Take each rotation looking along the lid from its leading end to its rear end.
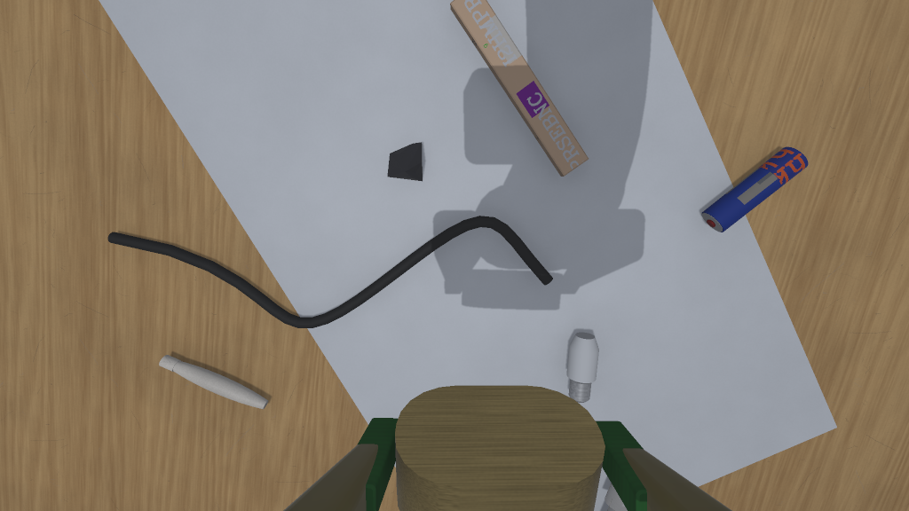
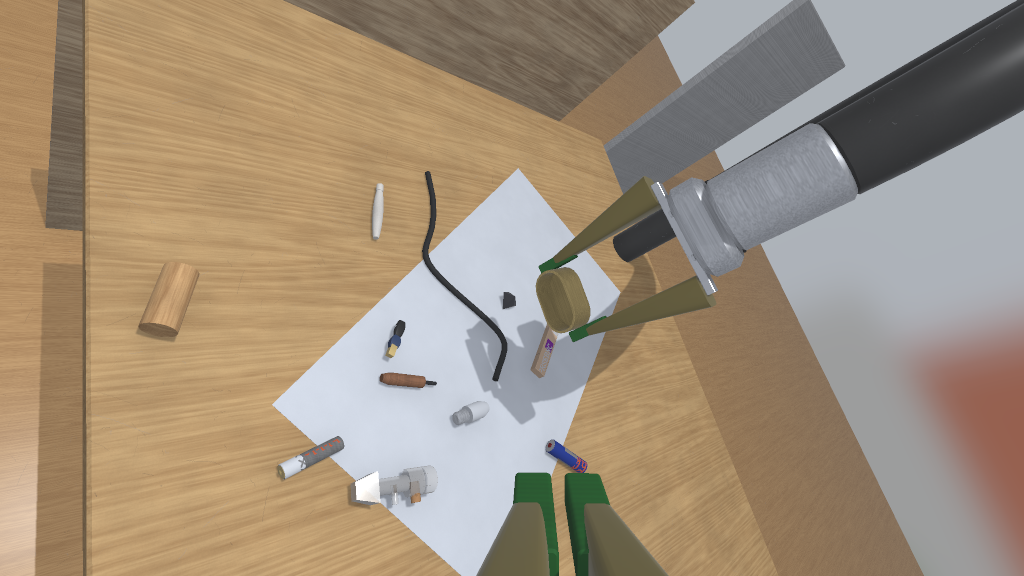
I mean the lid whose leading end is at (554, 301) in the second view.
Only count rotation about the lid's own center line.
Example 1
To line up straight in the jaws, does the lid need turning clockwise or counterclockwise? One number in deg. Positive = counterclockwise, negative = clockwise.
4.2

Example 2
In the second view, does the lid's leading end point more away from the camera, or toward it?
Toward

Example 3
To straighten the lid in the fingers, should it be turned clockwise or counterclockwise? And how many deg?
Counterclockwise, 4.2°
